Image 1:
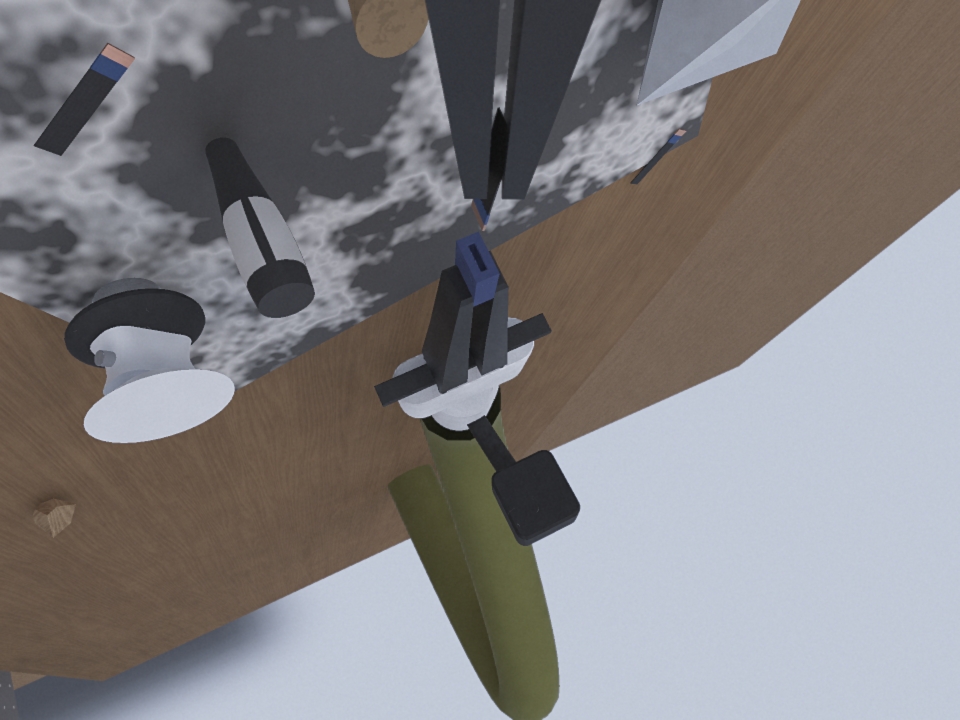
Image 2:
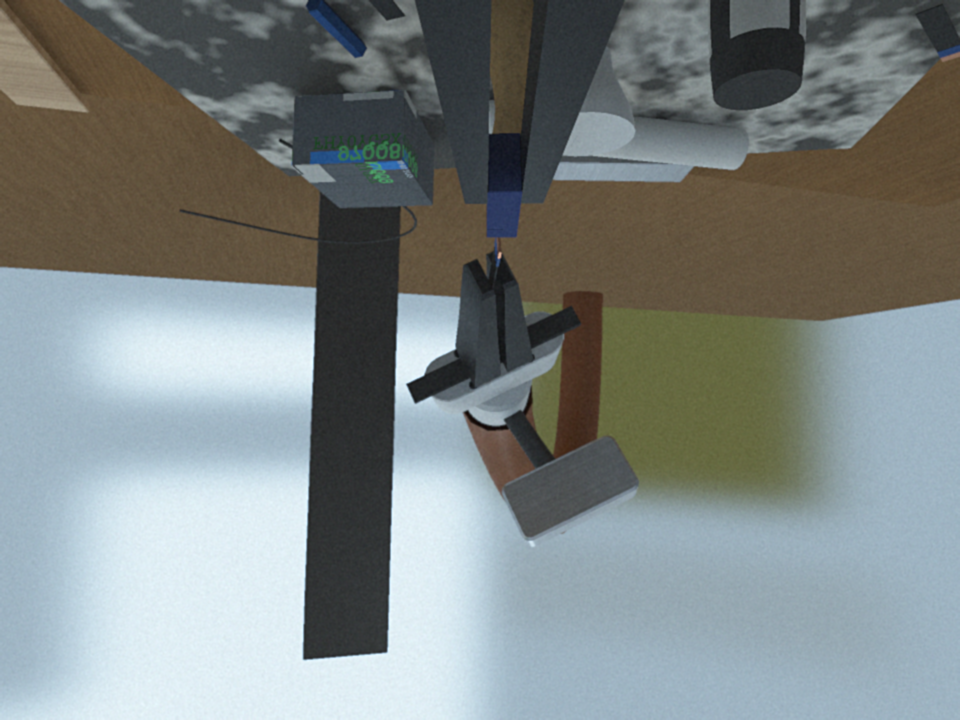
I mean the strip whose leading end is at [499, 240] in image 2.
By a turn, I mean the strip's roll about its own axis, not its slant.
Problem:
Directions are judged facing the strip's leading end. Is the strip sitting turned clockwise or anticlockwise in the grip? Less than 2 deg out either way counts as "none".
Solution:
clockwise
